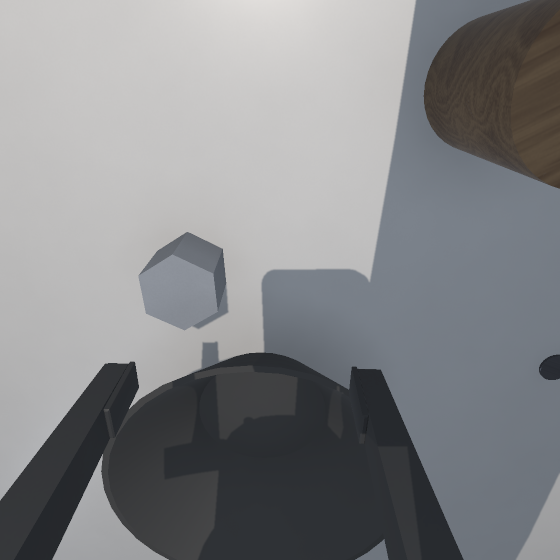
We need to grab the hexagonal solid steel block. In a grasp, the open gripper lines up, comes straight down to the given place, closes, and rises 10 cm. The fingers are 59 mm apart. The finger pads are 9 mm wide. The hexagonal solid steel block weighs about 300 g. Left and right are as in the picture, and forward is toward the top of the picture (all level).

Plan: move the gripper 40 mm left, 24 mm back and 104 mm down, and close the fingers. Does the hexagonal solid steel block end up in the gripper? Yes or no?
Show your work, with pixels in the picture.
Open fingertips: (131, 286) and (242, 288)
Their height above the table: 20 mm
Way in: clear.
The fingers overlap it by 13 mm from their tips.
Width at the pads: 36 mm
Once gripped, the pads press on it head-on.
Weight: about 300 g
Center of mass: (186, 279), 3 mm horizontally from the middle of where it's gripped
The pads can hold that.
Answer: Yes

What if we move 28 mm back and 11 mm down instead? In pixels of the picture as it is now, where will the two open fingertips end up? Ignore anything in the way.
(160, 421) and (339, 425)

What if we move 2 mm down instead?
(139, 370) and (349, 375)

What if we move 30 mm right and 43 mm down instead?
(256, 301) and (416, 304)

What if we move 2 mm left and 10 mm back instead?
(135, 403) and (340, 407)
